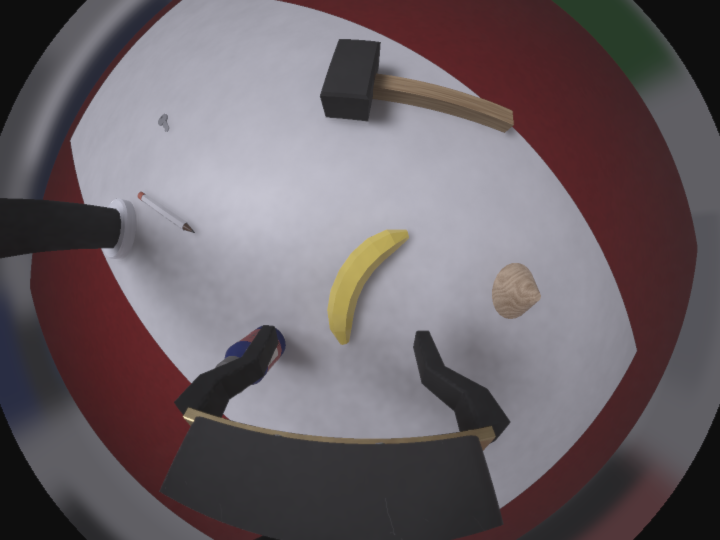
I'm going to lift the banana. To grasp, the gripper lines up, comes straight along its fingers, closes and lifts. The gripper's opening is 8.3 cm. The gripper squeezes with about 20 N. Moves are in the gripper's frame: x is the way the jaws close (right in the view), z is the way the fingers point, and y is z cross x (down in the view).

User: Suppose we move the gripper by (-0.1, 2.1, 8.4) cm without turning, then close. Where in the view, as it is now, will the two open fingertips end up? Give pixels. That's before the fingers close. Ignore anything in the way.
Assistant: (307, 297) and (395, 299)

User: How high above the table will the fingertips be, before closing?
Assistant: 0.8 cm

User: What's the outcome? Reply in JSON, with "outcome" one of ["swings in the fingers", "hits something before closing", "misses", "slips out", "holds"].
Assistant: {"outcome": "holds"}
